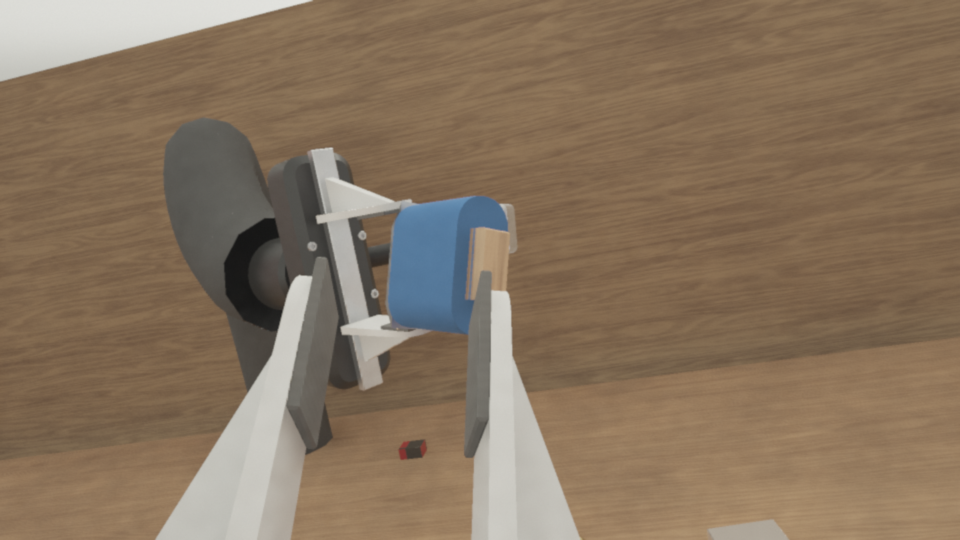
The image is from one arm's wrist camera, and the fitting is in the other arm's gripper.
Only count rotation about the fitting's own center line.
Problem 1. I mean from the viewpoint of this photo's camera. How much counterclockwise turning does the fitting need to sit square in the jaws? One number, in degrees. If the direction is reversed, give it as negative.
+19
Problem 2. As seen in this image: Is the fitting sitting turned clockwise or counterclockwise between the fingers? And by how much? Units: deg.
Clockwise, 19°
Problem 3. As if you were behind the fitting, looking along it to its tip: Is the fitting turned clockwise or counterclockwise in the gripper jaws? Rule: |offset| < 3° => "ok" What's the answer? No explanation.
Counterclockwise
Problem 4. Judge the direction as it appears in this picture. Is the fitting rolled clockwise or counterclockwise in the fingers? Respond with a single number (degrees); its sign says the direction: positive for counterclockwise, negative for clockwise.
-19
